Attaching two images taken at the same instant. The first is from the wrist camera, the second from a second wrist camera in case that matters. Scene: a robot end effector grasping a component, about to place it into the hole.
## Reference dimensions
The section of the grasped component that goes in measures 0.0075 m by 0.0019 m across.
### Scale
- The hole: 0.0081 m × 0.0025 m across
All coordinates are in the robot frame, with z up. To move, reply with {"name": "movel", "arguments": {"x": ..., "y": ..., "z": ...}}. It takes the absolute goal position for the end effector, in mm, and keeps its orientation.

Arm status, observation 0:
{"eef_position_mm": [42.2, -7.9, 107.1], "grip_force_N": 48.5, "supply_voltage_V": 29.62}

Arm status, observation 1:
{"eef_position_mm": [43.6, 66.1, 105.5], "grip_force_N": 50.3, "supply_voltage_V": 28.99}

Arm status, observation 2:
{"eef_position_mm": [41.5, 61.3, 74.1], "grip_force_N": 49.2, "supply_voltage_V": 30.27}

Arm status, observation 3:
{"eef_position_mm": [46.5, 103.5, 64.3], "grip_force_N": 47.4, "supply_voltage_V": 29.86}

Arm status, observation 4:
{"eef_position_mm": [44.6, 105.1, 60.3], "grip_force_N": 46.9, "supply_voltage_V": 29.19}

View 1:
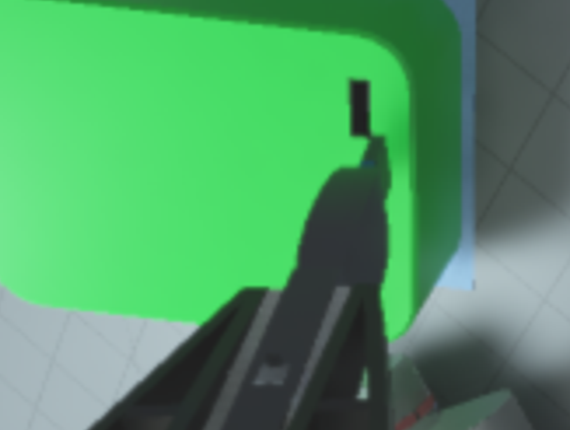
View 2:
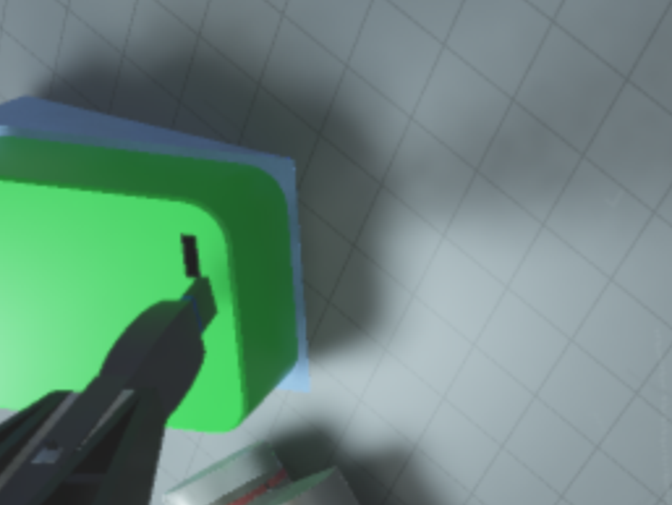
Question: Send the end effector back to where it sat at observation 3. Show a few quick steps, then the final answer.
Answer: Now at [44.6, 105.1, 60.3]
Move by [1.9, -1.6, 4.0]
x: 44.6 + 1.9 = 46.5
y: 105.1 - 1.6 = 103.5
z: 60.3 + 4.0 = 64.3
=> {"name": "movel", "arguments": {"x": 46.5, "y": 103.5, "z": 64.3}}

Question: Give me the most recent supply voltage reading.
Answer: 29.19 V
